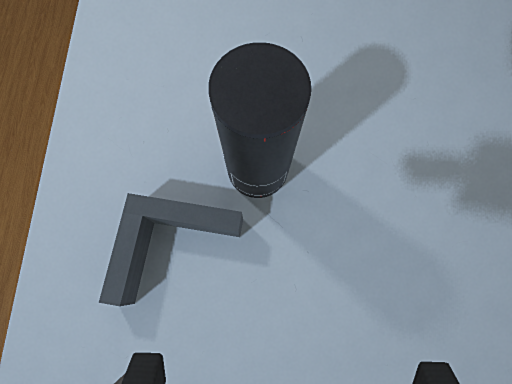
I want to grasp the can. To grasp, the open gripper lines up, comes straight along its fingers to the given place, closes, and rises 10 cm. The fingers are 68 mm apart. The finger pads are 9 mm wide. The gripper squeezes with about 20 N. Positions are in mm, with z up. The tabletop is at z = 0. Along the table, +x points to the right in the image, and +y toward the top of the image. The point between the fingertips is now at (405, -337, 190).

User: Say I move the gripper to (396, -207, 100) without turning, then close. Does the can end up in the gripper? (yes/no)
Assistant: yes
